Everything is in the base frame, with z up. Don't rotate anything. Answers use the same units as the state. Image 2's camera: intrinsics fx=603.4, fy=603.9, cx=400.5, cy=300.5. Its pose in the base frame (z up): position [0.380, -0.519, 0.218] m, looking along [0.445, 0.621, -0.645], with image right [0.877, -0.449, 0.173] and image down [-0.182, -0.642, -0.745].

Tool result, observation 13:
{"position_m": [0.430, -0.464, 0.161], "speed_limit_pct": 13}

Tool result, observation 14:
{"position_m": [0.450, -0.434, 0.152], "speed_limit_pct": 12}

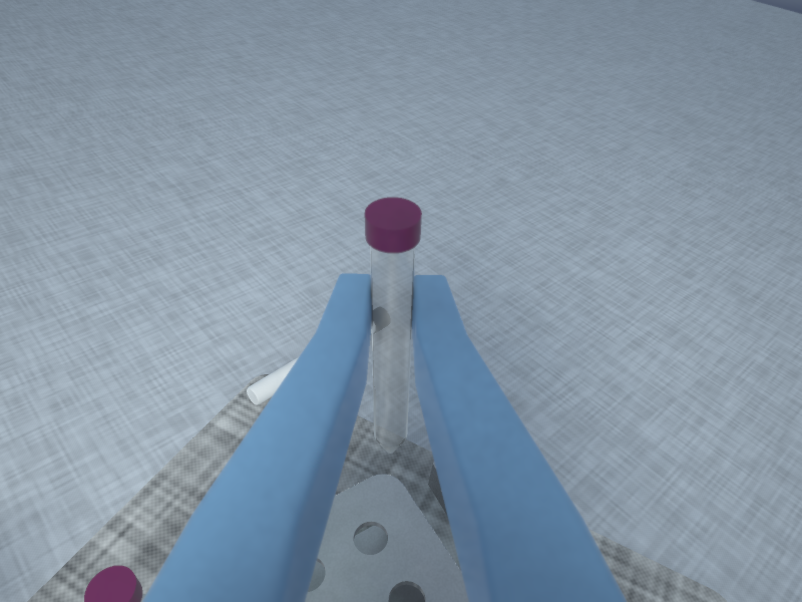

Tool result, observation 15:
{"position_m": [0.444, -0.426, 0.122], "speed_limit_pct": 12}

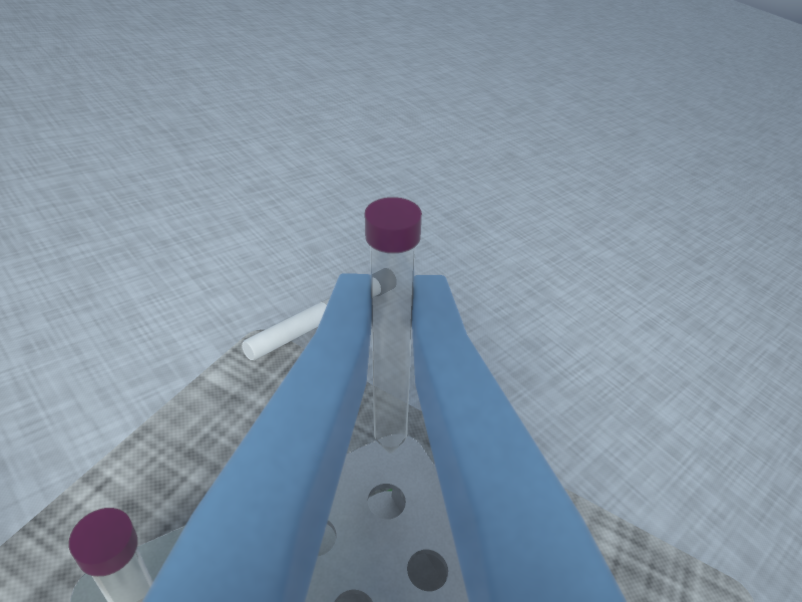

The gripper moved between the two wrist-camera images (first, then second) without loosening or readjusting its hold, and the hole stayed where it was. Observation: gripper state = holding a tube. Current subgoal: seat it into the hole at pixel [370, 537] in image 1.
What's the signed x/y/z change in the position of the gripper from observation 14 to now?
[-0.006, 0.008, -0.030]
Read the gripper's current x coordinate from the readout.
0.444 m
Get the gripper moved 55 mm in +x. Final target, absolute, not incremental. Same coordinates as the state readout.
[0.499, -0.426, 0.122]
